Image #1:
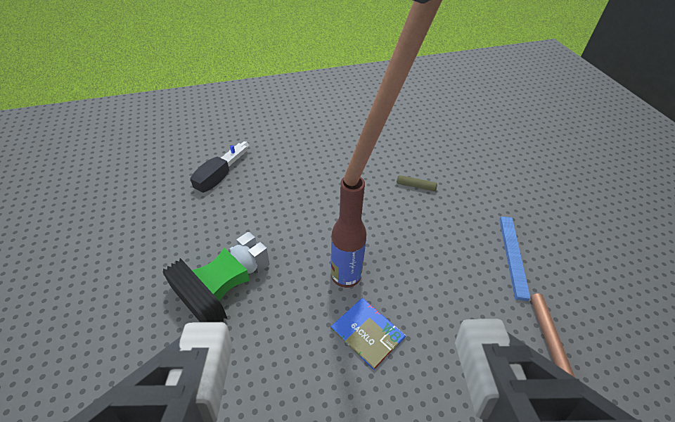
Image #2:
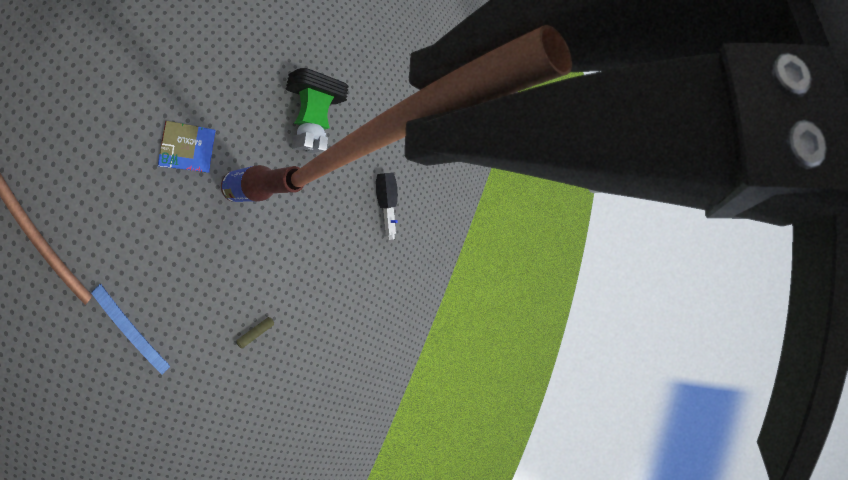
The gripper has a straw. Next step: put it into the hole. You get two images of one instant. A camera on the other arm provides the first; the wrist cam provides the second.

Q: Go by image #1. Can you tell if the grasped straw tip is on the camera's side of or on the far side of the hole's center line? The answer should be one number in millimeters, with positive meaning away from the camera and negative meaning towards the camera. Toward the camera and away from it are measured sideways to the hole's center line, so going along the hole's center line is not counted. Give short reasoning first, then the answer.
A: Image #1: tip at (350, 179), hole at (352, 182)
Image #2: tip at (298, 179), hole at (295, 179)
Let g be the gap along the axis, d the offset away from image #1's camera, and s the offset to the right in image #1
s ≈ -1.3 mm
In image #1 it looks 1.7 mm out along the axis: 0.72 g + 0.69 d = 1.7
In image #2 it looks 0.2 mm across the axis (down is positive): 0.88 d + 0.47 s = 0.2
Solving: g = 1.5 mm, d = 0.9 mm
=> 0.9
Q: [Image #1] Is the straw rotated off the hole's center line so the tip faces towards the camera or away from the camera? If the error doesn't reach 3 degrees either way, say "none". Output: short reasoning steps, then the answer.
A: If it were straight, the straw would be seen about 47° from end-on
It's seen about 34° from end-on
Its tail end leans 47 - 34 = 13° towards the camera, so its tip points away from the camera
=> Away
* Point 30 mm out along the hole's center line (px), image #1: (355, 142)
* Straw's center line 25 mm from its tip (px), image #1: (361, 155)
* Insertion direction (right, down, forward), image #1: [-0.02, 0.67, 0.74]
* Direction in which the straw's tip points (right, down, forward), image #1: [-0.19, 0.45, 0.87]
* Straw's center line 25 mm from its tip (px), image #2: (310, 171)
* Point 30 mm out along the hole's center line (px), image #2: (325, 176)
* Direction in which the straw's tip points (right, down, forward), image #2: [-0.57, -0.01, 0.82]
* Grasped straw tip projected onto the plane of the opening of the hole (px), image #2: (297, 179)
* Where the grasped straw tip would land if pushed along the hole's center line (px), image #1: (350, 181)
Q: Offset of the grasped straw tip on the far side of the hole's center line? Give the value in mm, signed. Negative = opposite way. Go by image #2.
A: 1.5
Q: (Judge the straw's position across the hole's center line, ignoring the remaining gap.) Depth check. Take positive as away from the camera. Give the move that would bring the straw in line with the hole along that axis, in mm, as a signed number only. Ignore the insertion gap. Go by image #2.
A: -1.5
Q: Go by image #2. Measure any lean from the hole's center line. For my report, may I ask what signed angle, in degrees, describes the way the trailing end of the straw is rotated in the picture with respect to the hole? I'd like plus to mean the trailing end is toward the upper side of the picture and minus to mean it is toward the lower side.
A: +7°
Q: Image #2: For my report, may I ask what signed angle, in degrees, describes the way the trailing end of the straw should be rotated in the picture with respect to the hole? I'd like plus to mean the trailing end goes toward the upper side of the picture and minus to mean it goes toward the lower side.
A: -7°
